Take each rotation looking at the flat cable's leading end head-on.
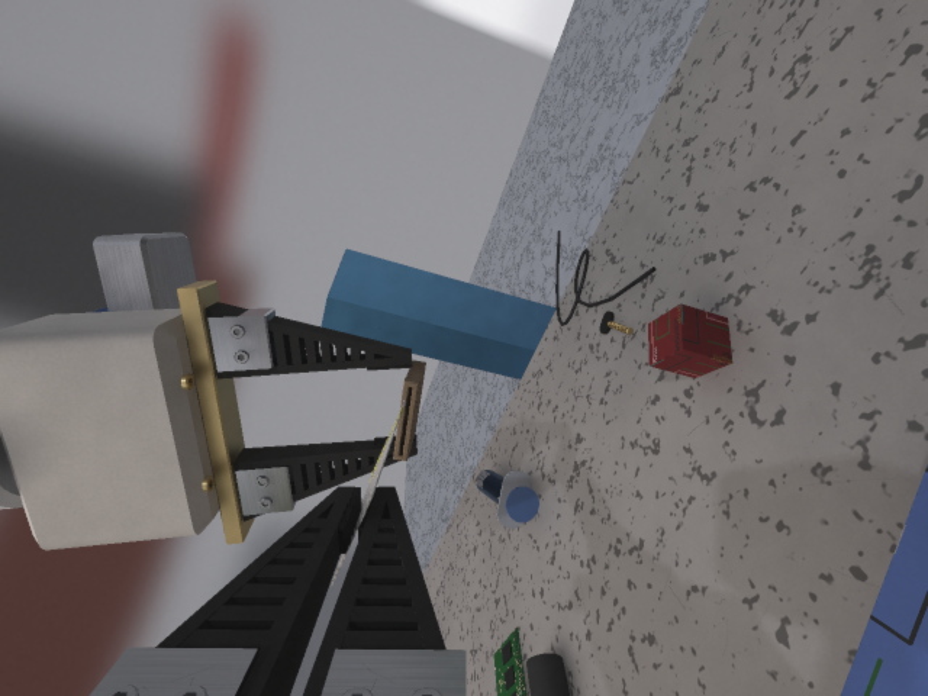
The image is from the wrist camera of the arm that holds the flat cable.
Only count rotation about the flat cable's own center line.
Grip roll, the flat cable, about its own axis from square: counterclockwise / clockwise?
Counterclockwise
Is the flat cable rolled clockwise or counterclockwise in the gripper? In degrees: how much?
Counterclockwise, 24 degrees
